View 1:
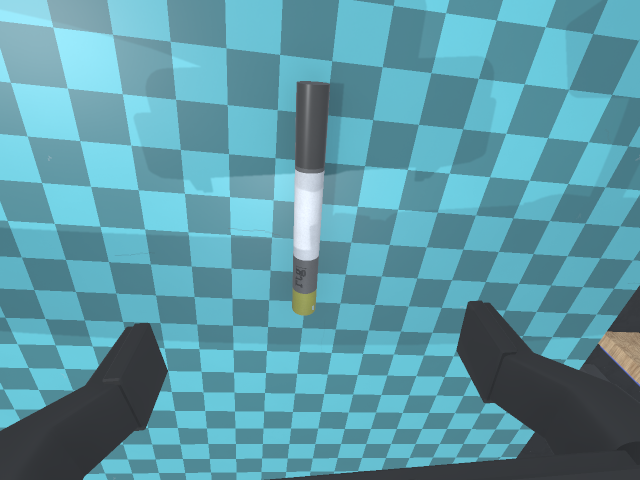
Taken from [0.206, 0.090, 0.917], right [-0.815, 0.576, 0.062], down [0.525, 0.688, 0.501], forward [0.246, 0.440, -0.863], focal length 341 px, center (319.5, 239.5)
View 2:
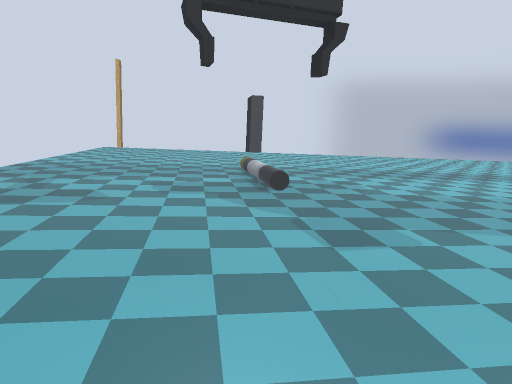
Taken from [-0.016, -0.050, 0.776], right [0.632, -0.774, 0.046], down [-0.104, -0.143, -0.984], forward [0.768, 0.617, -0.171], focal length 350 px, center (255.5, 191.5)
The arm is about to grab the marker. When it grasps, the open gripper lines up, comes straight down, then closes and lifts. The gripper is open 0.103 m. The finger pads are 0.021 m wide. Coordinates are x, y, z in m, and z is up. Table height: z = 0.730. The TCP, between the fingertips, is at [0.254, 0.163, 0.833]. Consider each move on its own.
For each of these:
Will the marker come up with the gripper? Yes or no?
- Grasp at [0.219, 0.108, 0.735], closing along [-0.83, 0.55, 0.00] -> Yes
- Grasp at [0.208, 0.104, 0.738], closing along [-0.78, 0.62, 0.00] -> Yes
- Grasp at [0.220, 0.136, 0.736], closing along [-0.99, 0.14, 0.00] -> Yes
